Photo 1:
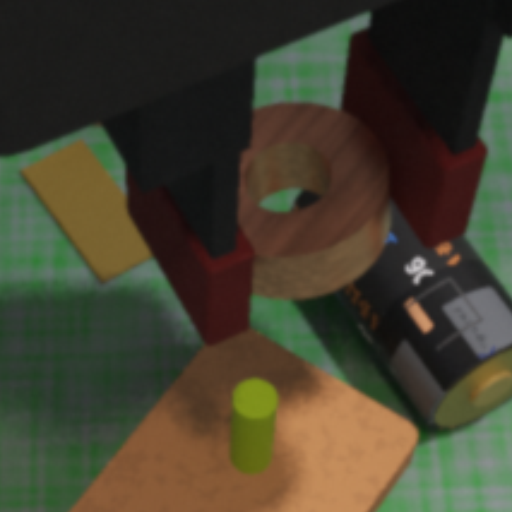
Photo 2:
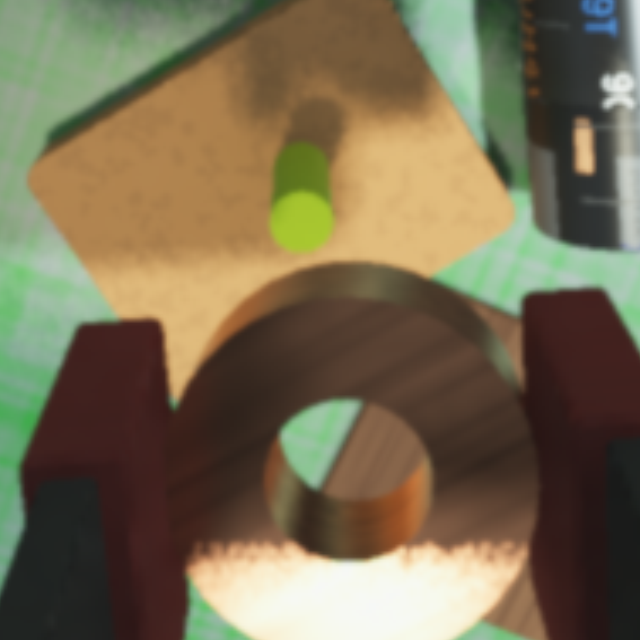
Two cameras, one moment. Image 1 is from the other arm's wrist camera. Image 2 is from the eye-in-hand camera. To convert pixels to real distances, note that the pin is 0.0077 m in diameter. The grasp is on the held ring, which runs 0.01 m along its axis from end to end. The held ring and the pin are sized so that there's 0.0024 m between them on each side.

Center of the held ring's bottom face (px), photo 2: (355, 426)
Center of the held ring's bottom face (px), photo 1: (293, 222)
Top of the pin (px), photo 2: (301, 222)
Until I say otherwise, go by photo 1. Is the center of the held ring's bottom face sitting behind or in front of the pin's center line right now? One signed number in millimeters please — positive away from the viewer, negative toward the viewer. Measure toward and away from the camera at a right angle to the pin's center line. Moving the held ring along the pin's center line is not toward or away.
2.3
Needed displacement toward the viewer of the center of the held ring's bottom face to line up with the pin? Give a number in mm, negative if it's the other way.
2.3
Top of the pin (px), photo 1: (255, 398)
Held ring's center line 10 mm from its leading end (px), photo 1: (288, 178)
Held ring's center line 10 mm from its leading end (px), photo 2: (348, 480)
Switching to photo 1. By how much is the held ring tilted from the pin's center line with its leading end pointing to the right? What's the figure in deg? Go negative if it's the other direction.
8
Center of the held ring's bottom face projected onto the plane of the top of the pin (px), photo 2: (336, 219)
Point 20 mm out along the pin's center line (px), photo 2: (302, 286)
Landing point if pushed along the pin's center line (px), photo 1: (276, 388)
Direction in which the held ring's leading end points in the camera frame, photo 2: [0.05, -0.07, 1.00]
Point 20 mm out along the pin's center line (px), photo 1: (259, 339)
